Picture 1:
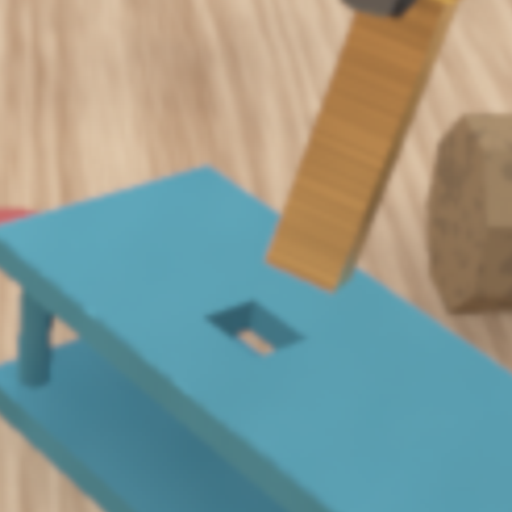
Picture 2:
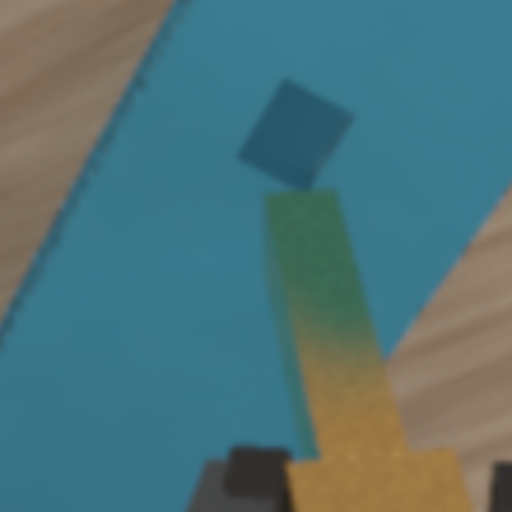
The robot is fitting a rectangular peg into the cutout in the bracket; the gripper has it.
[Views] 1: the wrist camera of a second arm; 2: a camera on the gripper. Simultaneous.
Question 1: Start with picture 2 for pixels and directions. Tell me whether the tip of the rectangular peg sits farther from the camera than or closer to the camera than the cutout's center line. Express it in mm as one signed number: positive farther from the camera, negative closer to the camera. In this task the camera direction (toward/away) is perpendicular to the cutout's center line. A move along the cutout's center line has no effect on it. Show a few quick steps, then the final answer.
Picture 2: leading end at (298, 228), cutout at (295, 137)
Picture 1: leading end at (307, 271), cutout at (254, 327)
Let g be the gap along the axis, d the offset away from picture 2's camera, and s the offset to the right in picture 2
s ≈ 1.9 mm
In picture 2 it looks 8.9 mm out along the axis: 0.47 g + 0.88 d - 0.01 s = 8.9
In picture 1 it looks 7.7 mm out along the axis: 0.85 g - 0.23 d + 0.47 s = 7.7
Solving: g = 9.4 mm, d = 5.1 mm
Answer: +5.1
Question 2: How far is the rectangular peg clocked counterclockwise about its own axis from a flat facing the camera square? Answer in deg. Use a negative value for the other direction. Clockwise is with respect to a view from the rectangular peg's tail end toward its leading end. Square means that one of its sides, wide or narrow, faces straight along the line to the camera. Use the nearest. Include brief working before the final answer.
Across its leading end, its midline runs from (263, 231) to (334, 226)
Square to the camera, that would run from (263, 237) to (333, 220)
So it's rolled about 11° clockwise
Answer: -11
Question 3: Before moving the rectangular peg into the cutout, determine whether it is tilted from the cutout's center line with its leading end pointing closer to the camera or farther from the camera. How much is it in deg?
closer, 6 degrees
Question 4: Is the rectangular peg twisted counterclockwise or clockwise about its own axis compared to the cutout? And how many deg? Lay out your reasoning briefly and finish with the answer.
Across its leading end, its midline runs from (263, 231) to (334, 226)
Matched to the cutout, that would run from (267, 218) to (329, 239)
So it's rolled about 27° counterclockwise
Answer: counterclockwise, 27 degrees
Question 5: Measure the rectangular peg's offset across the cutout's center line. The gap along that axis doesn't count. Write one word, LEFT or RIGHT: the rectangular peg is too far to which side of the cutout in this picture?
RIGHT
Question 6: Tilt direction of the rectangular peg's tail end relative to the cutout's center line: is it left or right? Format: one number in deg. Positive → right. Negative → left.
+14
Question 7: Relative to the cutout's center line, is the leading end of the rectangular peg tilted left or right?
left
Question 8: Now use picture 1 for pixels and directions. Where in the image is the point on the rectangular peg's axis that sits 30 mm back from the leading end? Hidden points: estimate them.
(396, 35)
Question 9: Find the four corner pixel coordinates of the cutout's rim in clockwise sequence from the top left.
(202, 316), (253, 299), (307, 339), (255, 357)
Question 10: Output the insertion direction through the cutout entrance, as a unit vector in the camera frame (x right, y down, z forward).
[-0.04, 0.76, 0.65]
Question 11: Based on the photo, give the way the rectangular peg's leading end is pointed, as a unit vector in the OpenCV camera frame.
[-0.26, 0.81, 0.53]
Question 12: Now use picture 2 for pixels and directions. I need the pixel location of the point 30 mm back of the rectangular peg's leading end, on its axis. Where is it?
(351, 446)
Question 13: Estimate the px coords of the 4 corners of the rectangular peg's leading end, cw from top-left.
(263, 193), (335, 188), (332, 263), (262, 268)
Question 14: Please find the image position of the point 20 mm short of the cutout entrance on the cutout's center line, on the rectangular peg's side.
(277, 237)
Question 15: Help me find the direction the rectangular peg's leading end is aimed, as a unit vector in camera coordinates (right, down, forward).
[-0.25, -0.54, 0.81]
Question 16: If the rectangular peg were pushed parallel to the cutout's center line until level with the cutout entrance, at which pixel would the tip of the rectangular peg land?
(305, 183)
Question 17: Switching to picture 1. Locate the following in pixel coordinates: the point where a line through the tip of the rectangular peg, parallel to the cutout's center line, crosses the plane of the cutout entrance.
(297, 336)
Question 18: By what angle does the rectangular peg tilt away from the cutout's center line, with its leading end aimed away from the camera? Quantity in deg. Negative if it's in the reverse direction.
-10
